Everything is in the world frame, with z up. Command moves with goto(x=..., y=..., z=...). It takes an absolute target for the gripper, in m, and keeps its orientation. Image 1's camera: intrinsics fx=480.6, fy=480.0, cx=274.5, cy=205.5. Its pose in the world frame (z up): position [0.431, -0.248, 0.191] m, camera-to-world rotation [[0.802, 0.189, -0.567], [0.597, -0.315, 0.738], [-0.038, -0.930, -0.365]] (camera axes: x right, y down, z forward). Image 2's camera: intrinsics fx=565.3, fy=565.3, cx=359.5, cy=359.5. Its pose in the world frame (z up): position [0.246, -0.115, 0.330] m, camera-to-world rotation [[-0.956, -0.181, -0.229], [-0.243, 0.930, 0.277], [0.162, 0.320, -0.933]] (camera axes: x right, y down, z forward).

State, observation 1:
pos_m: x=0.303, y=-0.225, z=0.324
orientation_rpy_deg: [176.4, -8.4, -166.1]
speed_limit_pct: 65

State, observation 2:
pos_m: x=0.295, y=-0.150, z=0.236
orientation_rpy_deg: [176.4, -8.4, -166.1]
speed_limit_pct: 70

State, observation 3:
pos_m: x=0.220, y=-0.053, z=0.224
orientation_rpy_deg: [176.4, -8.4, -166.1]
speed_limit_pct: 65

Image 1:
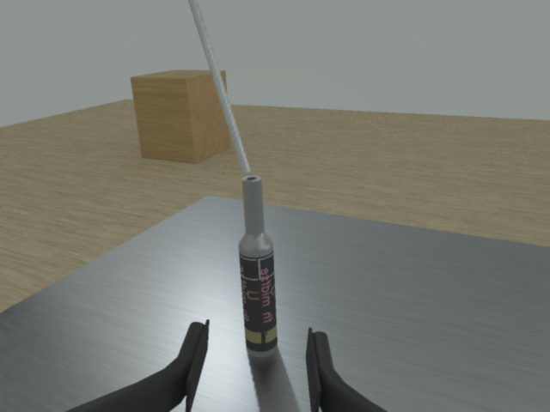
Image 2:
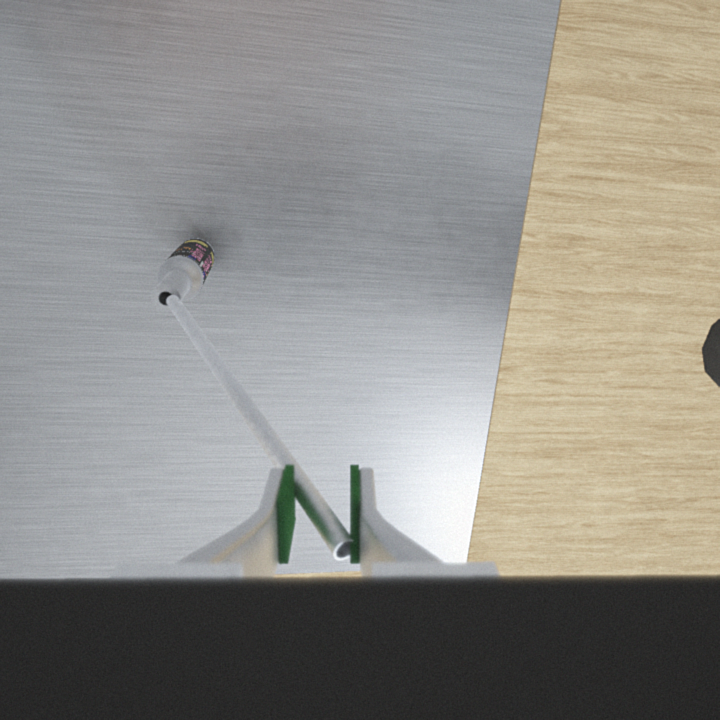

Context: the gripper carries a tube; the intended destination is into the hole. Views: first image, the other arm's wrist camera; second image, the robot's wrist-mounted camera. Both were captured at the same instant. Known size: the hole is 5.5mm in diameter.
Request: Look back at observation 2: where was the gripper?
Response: x=0.295, y=-0.150, z=0.236

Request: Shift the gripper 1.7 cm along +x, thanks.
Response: goto(x=0.237, y=-0.053, z=0.224)
